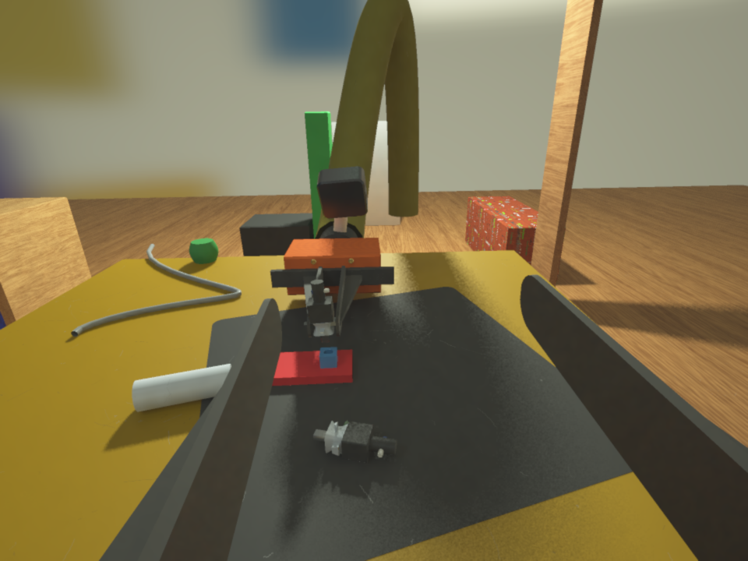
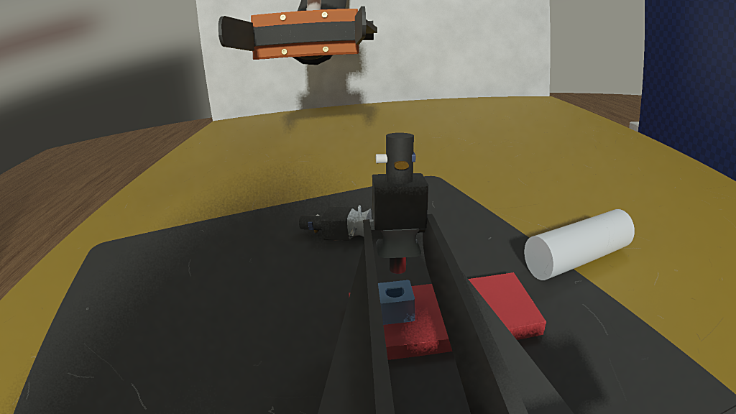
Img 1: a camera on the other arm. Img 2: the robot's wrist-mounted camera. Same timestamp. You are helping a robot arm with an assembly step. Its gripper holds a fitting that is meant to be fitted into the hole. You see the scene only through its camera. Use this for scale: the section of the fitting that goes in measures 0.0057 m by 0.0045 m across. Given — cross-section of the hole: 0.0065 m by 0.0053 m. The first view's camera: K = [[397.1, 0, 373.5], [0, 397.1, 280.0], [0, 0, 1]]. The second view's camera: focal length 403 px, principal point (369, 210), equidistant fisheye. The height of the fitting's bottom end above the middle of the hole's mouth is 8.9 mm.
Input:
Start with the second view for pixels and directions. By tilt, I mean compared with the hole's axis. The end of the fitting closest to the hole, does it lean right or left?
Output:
It leans left.

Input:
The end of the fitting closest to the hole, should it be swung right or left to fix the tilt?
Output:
It should be swung right.

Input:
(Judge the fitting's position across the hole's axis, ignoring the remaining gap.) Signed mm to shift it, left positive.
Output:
1.2 mm

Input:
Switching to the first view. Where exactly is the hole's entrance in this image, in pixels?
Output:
(328, 351)

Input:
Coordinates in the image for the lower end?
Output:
(325, 341)

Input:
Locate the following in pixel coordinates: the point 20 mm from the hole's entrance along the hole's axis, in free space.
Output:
(326, 327)

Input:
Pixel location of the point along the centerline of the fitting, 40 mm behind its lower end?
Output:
(318, 290)

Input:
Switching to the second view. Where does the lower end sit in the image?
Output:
(397, 269)

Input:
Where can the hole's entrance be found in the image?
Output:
(395, 291)

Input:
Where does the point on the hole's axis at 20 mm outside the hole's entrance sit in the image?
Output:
(392, 242)

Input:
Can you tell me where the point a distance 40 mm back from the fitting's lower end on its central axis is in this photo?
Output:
(399, 155)

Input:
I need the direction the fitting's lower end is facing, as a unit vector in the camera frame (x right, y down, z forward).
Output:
[0.01, 0.92, 0.40]

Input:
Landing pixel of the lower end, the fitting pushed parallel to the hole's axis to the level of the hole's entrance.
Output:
(398, 290)

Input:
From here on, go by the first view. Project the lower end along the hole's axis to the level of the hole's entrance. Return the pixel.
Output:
(326, 352)

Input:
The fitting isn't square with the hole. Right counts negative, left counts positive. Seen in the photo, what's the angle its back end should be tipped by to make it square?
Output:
-3.6°

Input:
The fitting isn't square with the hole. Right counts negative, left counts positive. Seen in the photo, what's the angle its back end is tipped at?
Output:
3.6°
